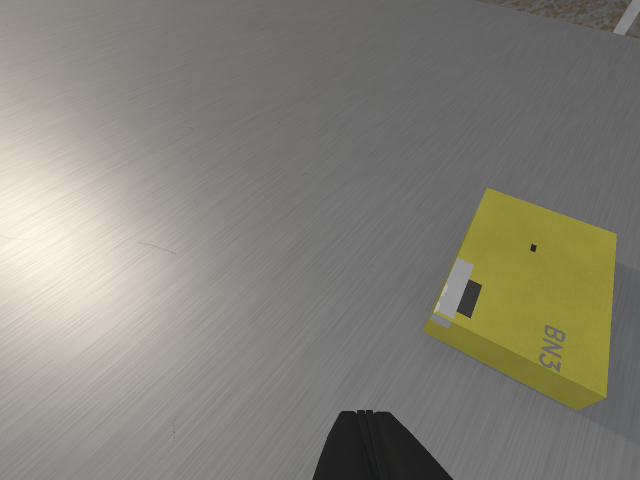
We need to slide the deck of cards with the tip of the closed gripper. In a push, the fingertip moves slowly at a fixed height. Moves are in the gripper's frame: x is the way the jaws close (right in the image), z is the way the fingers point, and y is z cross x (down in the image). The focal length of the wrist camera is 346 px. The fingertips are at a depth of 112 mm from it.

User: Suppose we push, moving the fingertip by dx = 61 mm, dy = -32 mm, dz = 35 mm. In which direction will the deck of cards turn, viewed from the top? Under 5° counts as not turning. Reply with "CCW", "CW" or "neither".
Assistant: neither

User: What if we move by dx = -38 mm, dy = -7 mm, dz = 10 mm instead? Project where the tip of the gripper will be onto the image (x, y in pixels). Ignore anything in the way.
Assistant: [252, 391]

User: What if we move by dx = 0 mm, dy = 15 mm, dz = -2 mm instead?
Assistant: [363, 479]

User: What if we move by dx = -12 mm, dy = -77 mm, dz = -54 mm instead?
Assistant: [349, 189]

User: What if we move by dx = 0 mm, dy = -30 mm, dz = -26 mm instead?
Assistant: [383, 391]

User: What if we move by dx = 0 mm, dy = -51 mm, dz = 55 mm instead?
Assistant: [351, 247]

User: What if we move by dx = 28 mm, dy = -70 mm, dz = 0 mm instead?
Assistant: [466, 215]
